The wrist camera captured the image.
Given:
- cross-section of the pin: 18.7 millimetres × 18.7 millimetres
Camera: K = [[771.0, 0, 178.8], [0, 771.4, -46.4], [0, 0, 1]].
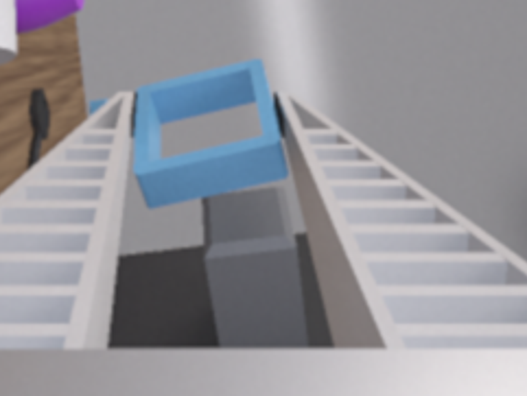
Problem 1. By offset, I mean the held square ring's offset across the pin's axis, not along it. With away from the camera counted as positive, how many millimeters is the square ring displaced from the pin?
6.6 mm

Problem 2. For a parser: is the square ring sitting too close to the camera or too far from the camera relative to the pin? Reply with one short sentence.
It is too far from the camera.

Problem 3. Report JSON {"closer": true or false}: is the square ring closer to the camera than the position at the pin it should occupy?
{"closer": false}

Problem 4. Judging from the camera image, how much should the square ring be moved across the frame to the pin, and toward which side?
4.7 mm toward the right

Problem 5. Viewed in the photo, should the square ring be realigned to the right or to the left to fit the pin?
Right

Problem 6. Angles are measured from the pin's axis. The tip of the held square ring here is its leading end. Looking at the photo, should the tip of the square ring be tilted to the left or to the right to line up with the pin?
To the left.

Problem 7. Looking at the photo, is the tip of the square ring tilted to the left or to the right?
To the right.

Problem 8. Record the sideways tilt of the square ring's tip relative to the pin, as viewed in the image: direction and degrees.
Right, 6°

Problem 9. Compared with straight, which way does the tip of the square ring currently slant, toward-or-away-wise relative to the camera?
Away from the camera

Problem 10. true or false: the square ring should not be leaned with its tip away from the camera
true
